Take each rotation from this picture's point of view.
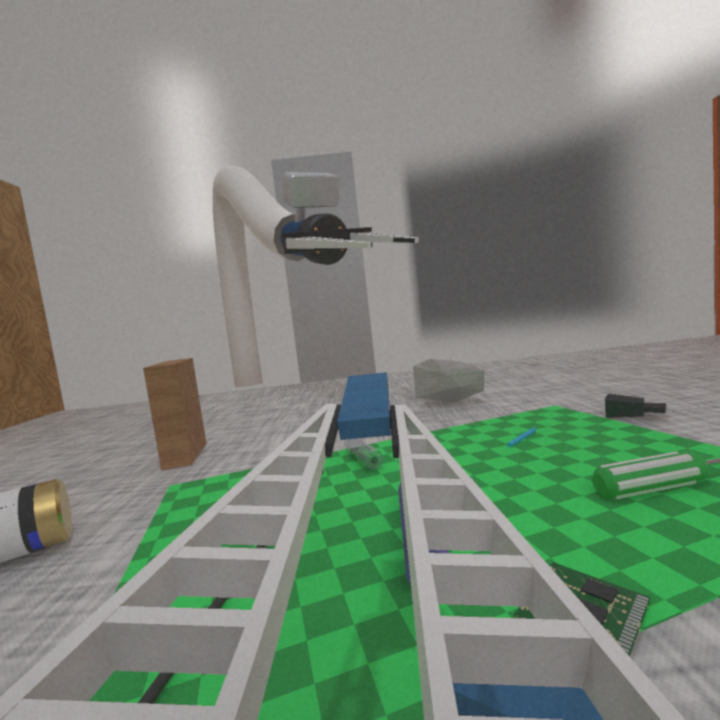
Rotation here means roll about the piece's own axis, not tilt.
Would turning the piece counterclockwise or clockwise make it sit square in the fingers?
clockwise
